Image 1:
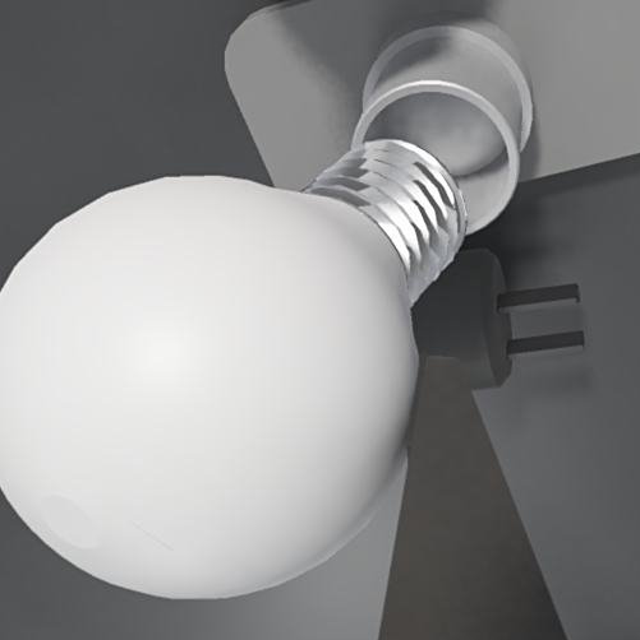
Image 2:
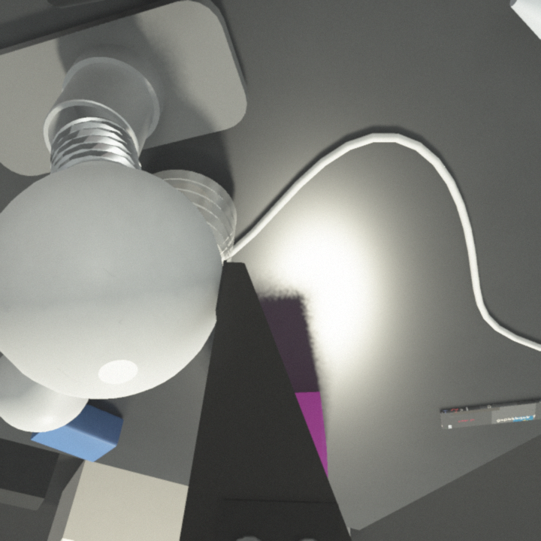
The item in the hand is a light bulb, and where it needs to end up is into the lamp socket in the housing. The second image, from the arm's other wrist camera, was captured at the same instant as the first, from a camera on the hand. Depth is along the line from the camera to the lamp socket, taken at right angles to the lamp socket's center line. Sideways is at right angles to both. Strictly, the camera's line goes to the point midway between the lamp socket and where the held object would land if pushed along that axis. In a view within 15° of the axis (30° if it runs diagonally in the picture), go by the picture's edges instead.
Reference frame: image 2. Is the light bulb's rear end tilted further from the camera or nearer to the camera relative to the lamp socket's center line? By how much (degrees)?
11° nearer
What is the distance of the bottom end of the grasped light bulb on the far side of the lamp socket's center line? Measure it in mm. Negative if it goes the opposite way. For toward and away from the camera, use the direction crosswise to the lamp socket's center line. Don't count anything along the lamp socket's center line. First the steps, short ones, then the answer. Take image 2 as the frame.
Image 2: leading end at (94, 152), lamp socket at (91, 144)
Image 1: leading end at (403, 205), lamp socket at (434, 164)
Let g be the gap along the axis, d the offset away from image 2's camera, and s the offset to the right in image 2
s ≈ 2.1 mm
In image 2 it looks 1.8 mm out along the axis: 0.6 g + 0.8 d - 0.01 s = 1.8
In image 1 it looks 8.2 mm out along the axis: 0.4 g - 0.86 d - 0.3 s = 8.2
Solving: g = 10.3 mm, d = -5.5 mm
Final answer: -5.5
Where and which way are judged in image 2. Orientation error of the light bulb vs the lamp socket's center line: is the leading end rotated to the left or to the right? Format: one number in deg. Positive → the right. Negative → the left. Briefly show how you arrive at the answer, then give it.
Leading end at (94, 152)
50 mm back along its center line: (106, 258)
If it were straight, that would be at (39, 264)
The difference has a component of 56.0 px to the right
At about 4.31 px/mm, that's 56.0 / 4.31 = 13.0 mm
Its rear end leans asin(13.0 / 50) = 15° that way, so its leading end points to the left
Final answer: -15
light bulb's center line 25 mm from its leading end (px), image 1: (335, 270)
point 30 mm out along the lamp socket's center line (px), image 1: (416, 240)
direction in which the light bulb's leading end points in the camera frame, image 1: [0.34, -0.54, 0.77]
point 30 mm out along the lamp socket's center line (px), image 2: (62, 199)
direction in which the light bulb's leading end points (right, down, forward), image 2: [-0.28, -0.67, 0.69]
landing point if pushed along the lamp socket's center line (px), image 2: (103, 135)
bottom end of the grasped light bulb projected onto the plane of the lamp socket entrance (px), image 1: (410, 181)
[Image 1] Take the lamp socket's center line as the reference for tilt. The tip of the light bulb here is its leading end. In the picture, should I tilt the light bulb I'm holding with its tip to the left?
Yes
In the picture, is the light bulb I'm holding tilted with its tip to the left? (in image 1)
No
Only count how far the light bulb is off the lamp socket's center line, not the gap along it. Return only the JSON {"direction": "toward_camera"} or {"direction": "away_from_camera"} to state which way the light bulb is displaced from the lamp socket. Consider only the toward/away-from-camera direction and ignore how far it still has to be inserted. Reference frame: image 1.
{"direction": "away_from_camera"}
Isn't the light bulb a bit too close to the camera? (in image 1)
No
